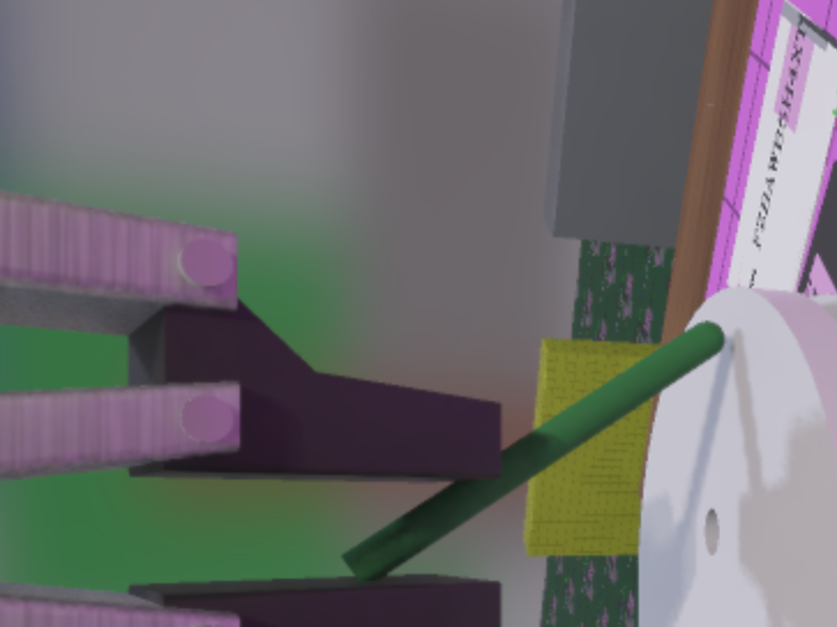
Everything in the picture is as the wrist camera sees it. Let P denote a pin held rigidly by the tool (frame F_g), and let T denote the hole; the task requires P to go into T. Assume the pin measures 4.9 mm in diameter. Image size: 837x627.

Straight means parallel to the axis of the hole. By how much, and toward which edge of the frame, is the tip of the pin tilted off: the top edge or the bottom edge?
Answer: 35° toward the top edge

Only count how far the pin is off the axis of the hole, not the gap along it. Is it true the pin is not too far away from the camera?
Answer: Yes

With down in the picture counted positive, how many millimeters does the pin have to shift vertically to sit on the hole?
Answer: 28 mm

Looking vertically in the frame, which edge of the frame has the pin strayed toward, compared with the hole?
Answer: The top edge
